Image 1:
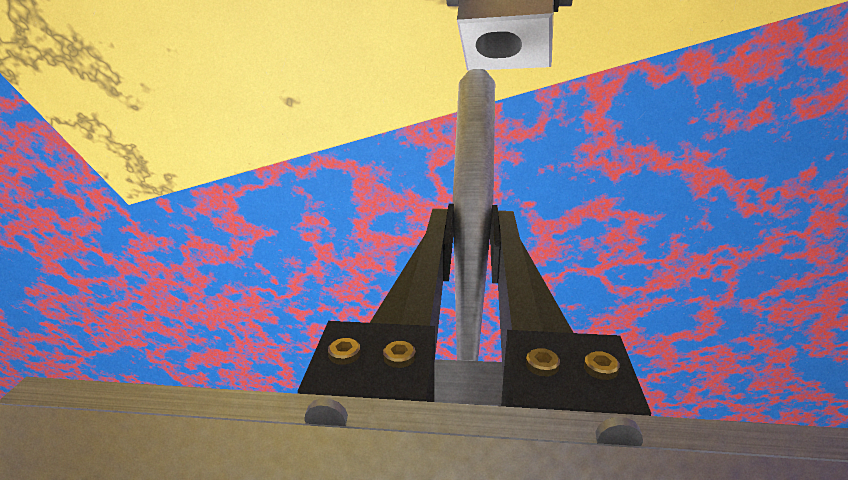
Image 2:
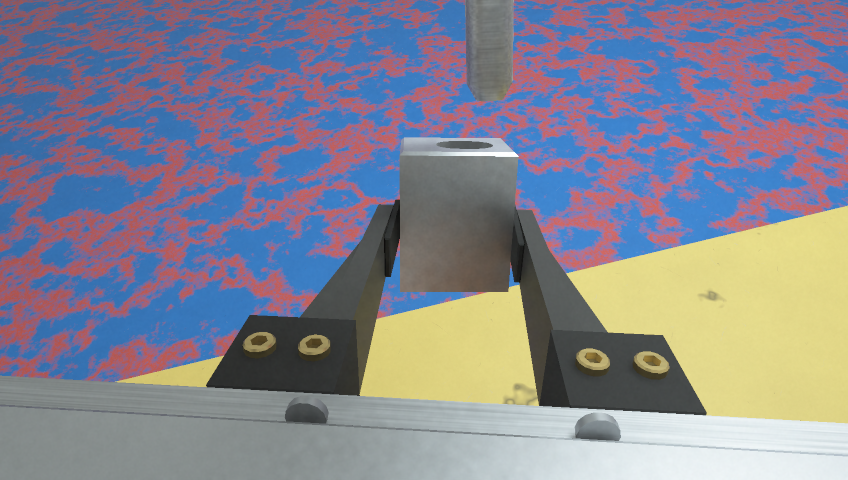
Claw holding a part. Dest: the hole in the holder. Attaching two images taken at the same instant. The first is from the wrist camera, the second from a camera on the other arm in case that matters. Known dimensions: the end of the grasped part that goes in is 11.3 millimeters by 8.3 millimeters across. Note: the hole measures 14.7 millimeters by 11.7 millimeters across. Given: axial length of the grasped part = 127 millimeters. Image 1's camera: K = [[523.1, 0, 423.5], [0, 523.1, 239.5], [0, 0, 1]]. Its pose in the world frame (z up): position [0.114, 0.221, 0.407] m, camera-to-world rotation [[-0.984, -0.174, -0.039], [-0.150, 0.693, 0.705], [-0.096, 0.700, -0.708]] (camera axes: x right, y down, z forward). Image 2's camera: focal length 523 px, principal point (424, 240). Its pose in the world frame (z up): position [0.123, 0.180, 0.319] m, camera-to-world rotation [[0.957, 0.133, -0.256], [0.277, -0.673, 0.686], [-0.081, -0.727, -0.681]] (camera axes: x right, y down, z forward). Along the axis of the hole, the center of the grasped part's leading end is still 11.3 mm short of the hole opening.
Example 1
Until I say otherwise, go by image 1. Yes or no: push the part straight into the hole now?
No. Swing the part's rear end 3° left and 3° farther from the camera, pivoting on its leading end. Twist it 3° counterclockwise, as seen from its rear end. Shift the part 5.8 mm right. Then push it straight in.
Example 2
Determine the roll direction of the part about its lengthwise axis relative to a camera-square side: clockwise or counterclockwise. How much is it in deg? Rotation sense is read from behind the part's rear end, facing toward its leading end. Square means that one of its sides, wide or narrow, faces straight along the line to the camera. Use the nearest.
counterclockwise, 5°
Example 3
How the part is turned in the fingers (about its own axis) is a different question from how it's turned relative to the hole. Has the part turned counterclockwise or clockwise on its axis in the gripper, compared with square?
counterclockwise
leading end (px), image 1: (477, 74)
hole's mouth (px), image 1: (498, 45)
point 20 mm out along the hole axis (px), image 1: (494, 97)
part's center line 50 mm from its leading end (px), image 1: (472, 217)
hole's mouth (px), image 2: (464, 144)
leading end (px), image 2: (489, 99)
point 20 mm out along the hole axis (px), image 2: (467, 62)
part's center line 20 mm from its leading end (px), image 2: (489, 12)
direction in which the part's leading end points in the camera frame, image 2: [0.05, 0.92, 0.38]
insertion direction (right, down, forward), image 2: [-0.01, 0.94, 0.34]
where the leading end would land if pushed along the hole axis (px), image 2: (487, 145)
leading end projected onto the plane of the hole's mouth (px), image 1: (480, 46)
